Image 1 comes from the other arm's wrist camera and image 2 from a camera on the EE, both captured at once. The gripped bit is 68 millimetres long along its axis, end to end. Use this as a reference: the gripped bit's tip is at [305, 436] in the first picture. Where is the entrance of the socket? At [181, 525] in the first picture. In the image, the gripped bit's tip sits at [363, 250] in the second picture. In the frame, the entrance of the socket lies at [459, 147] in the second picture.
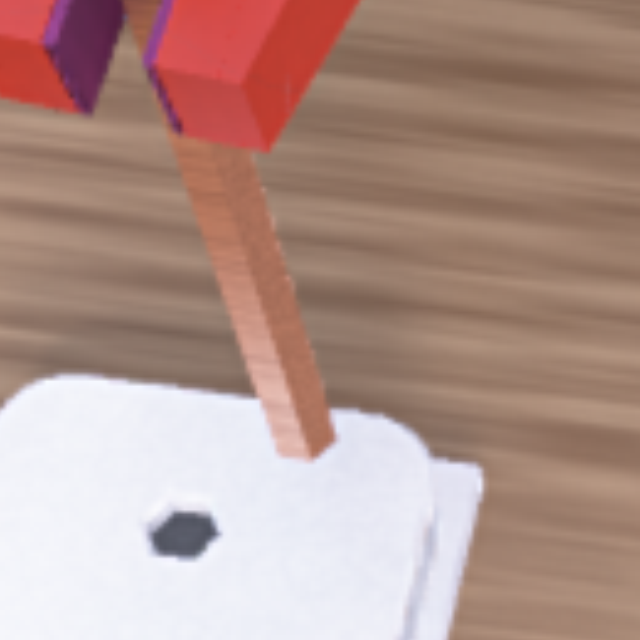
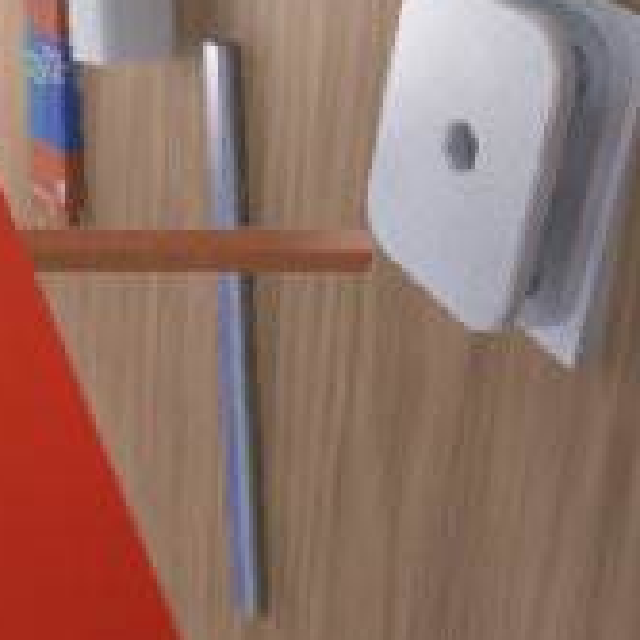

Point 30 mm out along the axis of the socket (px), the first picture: [92, 249]
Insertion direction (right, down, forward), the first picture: [0.03, 0.50, 0.87]
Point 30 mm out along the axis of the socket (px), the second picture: [162, 160]
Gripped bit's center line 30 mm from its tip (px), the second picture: [64, 250]
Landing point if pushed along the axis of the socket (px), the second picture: [454, 245]
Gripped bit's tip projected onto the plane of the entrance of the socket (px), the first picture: [323, 515]
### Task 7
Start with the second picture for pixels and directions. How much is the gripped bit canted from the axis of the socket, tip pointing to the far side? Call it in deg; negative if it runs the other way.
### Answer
1
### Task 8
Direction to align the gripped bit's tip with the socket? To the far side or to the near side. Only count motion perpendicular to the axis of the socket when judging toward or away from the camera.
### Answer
Near side
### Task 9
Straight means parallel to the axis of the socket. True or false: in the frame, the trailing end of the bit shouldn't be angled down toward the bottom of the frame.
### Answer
False
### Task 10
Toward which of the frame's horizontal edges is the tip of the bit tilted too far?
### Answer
Toward the bottom edge
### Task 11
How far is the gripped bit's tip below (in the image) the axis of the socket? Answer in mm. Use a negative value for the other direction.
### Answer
9.3
